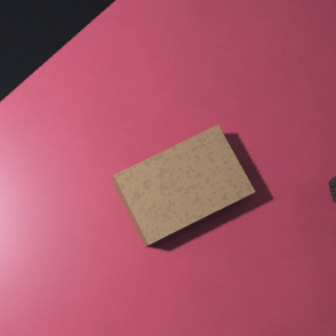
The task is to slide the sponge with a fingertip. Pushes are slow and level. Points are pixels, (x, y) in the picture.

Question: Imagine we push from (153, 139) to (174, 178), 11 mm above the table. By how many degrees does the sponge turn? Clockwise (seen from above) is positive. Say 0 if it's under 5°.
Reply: 0

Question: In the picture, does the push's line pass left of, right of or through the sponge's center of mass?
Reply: Through it

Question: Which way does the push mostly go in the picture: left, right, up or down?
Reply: down
